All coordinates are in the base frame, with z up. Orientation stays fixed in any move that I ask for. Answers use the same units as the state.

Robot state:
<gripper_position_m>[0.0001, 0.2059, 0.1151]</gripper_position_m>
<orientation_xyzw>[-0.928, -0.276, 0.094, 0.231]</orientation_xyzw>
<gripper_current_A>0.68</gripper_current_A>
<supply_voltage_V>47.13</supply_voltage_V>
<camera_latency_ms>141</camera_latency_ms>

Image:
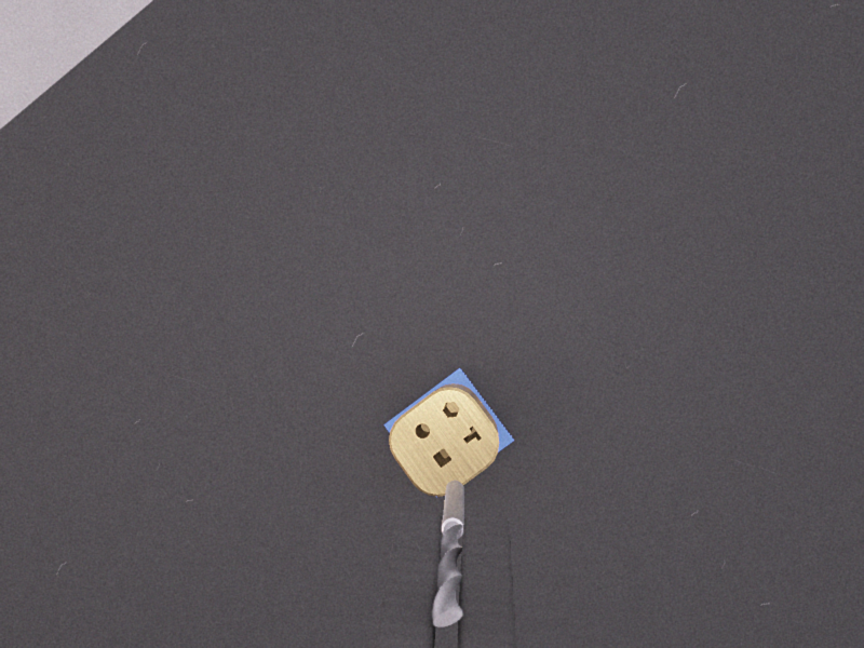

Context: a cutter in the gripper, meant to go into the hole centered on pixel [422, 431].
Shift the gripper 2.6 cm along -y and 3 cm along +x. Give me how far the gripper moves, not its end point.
[0.0300, -0.0260, 0.0000]
